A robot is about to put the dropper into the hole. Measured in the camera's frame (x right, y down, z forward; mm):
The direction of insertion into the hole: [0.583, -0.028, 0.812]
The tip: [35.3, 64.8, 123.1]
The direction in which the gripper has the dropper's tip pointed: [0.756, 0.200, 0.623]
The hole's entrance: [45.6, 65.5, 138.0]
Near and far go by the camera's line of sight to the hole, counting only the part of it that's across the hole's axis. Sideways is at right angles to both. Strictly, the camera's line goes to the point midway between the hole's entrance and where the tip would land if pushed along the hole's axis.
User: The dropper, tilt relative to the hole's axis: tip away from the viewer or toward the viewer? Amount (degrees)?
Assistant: 4° away

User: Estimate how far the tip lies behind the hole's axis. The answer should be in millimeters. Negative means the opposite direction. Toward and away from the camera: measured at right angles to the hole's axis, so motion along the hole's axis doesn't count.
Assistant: -1

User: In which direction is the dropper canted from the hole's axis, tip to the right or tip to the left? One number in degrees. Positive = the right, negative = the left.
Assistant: 19
